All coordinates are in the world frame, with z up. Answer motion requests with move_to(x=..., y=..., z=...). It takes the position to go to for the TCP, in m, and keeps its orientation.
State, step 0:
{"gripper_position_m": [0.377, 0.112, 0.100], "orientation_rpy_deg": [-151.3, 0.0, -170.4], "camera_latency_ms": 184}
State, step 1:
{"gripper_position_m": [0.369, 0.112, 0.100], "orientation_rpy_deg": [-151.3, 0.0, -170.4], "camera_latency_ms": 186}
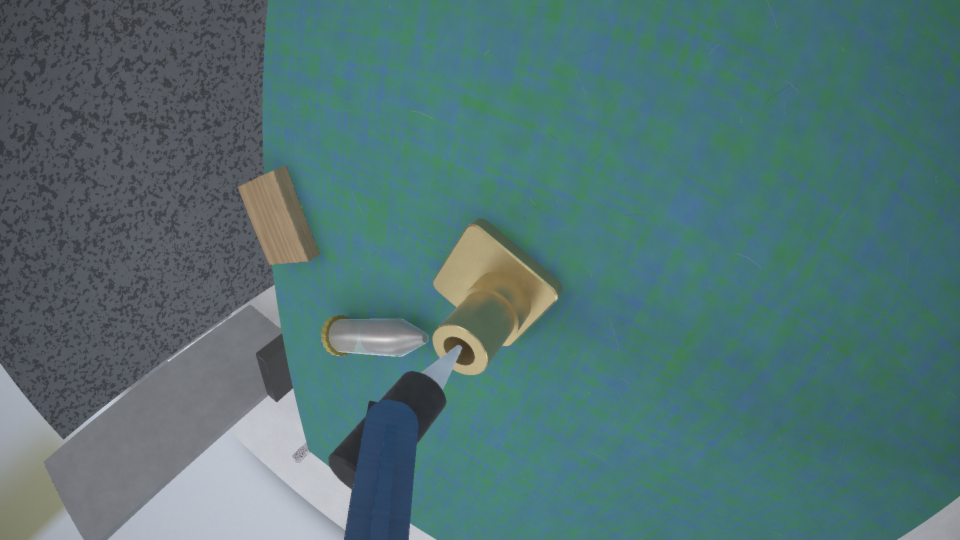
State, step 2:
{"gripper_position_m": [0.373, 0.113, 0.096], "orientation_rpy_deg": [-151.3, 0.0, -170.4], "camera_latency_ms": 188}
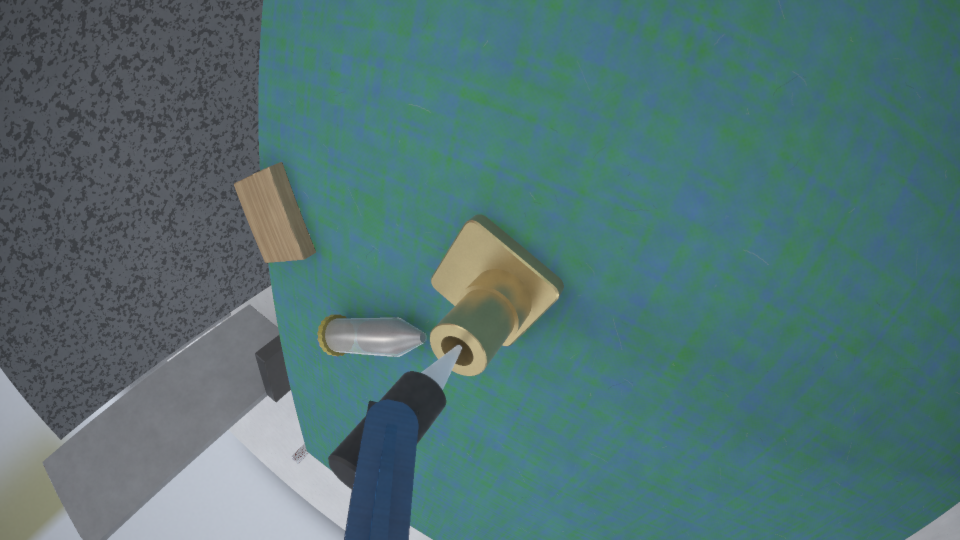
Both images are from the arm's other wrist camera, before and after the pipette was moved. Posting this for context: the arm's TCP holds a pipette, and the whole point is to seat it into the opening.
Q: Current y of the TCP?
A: 0.113 m
